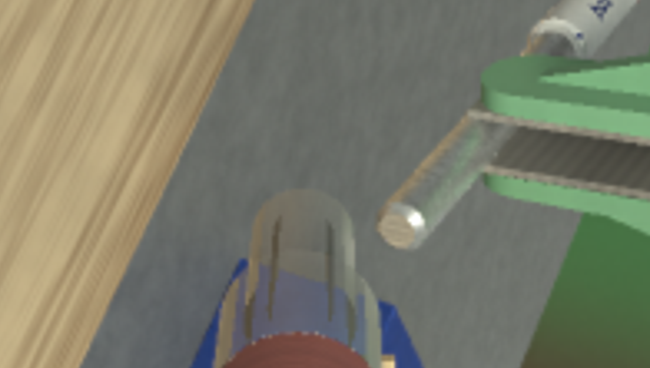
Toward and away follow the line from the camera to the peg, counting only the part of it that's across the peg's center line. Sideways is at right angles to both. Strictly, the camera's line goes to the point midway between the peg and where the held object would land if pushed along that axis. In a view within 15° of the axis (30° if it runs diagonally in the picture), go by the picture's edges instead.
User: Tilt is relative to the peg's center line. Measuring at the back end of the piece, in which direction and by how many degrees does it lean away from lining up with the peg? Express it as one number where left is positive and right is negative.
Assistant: -16°
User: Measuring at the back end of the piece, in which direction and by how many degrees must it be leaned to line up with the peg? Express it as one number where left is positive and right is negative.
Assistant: +16°
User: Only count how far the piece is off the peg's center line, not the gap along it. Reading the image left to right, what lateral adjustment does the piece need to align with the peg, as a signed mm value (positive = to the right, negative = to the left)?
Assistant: +8.0 mm
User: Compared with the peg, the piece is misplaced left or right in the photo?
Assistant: Left
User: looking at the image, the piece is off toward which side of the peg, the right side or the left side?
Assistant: the left side
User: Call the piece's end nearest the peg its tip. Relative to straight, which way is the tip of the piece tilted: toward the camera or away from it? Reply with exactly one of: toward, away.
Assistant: away
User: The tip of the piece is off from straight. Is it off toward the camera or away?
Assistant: away
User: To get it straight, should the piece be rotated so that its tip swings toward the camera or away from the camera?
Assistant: Toward the camera
